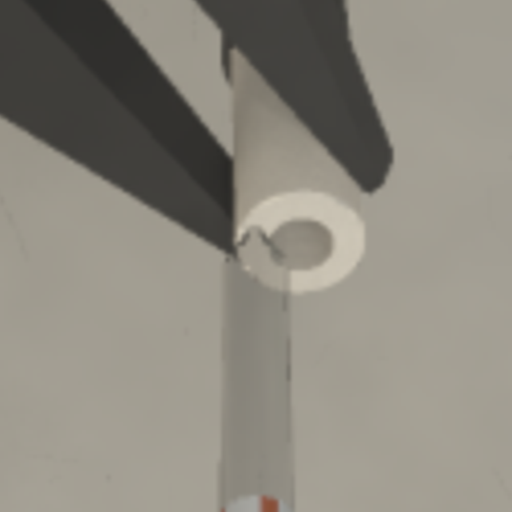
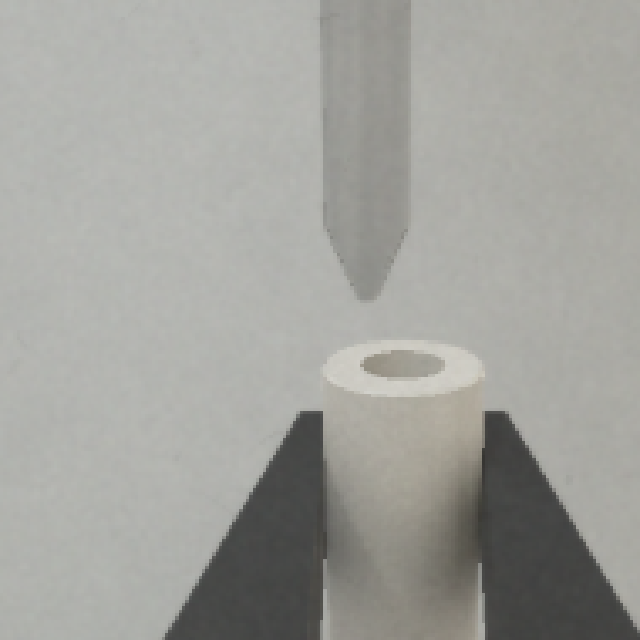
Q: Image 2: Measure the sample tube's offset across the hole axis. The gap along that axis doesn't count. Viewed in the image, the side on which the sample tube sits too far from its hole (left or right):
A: Left
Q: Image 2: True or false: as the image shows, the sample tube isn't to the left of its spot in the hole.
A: False
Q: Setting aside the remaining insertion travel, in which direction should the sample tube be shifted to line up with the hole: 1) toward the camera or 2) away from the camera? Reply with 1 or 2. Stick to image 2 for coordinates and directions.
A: 2
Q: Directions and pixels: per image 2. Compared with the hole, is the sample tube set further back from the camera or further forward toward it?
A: Further forward
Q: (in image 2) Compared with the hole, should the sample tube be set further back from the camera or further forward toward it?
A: Further back
